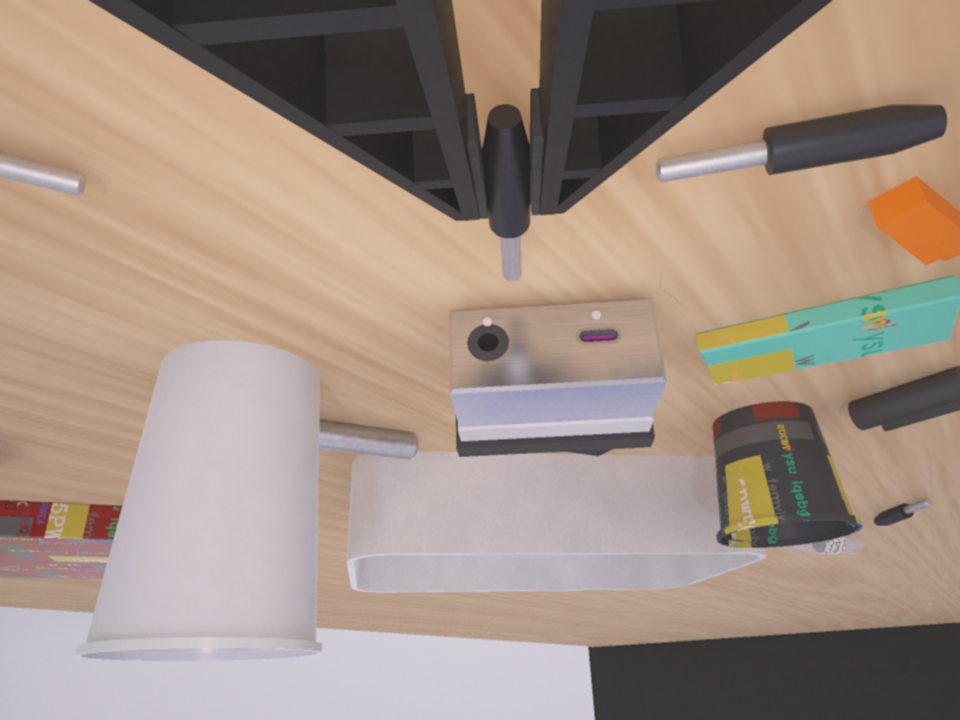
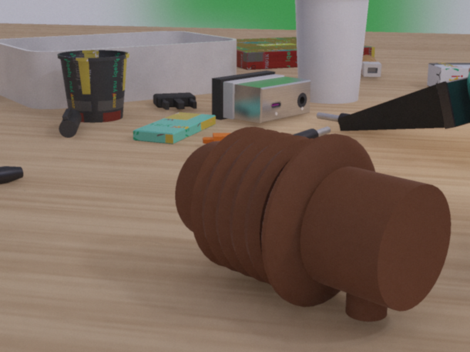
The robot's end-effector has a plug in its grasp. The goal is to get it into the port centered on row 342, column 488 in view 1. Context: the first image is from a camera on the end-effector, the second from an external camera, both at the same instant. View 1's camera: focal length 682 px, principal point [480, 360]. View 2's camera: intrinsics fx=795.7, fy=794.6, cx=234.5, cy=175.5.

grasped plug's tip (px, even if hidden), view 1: [512, 274]
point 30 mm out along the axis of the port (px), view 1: [477, 268]
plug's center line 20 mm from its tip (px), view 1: [509, 214]
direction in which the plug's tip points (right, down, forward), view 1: [0.07, 0.43, 0.90]
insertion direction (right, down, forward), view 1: [0.08, 0.44, 0.90]
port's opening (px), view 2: [302, 100]
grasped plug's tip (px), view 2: [317, 115]
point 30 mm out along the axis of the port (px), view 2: [341, 106]
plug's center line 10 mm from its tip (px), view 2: [330, 117]
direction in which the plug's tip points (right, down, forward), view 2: [-0.72, -0.18, 0.67]
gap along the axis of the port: 18 mm
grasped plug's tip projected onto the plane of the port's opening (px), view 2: [295, 111]
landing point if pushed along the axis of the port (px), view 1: [514, 316]
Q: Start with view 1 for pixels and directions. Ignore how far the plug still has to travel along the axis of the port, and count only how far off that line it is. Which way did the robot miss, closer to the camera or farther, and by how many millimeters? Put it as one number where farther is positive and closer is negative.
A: +6 mm
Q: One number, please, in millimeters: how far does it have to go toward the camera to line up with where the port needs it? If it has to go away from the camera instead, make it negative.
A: +6 mm
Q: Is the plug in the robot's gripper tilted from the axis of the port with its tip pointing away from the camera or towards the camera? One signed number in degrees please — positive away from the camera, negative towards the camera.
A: 0
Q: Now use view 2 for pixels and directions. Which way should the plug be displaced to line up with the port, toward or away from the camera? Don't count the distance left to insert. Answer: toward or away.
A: away
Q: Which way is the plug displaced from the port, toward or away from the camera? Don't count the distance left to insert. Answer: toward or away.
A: toward
